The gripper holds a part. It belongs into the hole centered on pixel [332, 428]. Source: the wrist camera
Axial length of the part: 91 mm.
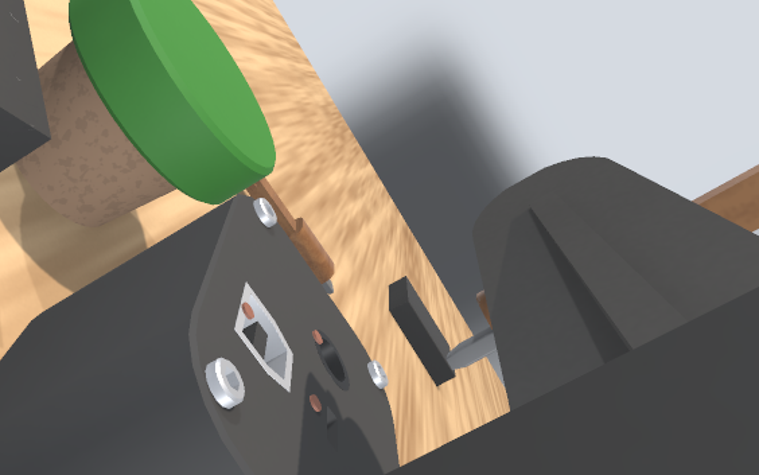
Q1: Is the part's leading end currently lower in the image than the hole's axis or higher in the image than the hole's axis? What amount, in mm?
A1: 1 mm higher
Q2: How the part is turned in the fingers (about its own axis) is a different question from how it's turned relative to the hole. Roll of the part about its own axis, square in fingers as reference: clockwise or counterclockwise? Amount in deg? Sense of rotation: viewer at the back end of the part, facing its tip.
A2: 25.5 degrees clockwise
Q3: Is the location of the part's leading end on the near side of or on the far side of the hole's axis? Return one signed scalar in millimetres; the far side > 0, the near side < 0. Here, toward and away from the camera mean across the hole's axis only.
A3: 6
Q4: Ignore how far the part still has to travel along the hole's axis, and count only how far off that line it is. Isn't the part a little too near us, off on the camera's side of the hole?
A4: No
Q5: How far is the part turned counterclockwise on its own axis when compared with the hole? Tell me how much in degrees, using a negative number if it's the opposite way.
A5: -25.5
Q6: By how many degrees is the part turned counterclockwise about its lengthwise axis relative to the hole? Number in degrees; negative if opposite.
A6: -25.5
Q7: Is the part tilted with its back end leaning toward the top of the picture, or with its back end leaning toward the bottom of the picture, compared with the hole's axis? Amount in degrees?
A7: 0.5 degrees up
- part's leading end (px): [450, 361]
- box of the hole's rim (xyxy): [326, 404, 338, 453]
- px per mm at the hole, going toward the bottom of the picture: 8.8
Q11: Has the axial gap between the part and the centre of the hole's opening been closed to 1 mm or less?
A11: no
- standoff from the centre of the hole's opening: 15 mm
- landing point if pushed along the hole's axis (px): [343, 417]
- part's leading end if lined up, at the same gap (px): [446, 368]
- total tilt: 0.6 degrees
